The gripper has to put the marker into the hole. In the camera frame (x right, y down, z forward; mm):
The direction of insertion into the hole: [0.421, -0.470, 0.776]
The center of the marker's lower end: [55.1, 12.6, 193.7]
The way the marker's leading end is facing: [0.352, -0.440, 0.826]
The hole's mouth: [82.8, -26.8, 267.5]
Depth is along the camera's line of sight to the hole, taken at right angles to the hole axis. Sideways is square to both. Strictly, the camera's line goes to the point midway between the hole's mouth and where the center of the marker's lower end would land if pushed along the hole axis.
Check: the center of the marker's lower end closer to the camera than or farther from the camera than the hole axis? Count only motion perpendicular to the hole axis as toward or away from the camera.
closer
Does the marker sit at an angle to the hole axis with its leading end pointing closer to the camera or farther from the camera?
farther
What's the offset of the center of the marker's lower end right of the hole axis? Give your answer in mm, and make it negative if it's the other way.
9.0
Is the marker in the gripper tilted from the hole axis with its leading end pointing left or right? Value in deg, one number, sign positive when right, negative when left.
-3.6
